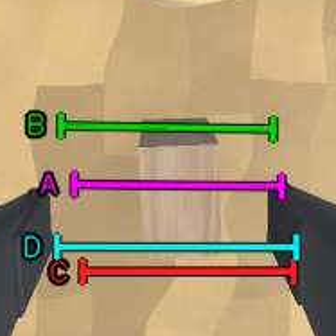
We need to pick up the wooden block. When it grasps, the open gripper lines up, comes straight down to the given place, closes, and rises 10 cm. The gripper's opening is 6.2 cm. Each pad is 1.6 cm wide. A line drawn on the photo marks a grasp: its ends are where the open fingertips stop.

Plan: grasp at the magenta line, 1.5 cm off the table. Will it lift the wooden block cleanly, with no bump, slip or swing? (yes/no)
yes
